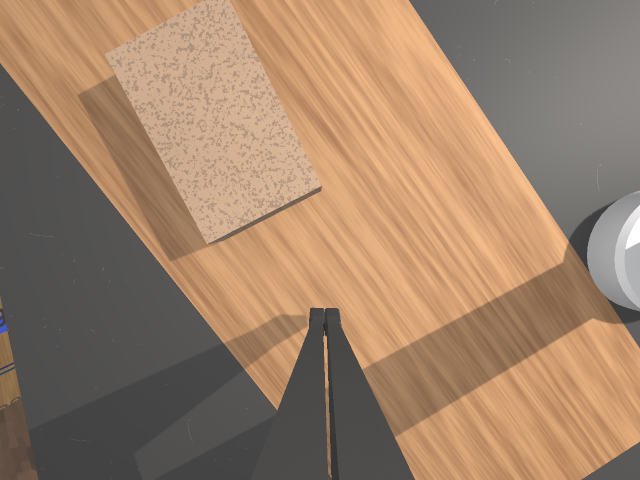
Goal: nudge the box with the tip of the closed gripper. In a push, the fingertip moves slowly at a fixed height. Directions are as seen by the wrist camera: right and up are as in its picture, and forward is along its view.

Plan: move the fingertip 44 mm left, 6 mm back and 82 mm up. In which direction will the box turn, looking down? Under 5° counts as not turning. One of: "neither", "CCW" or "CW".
neither
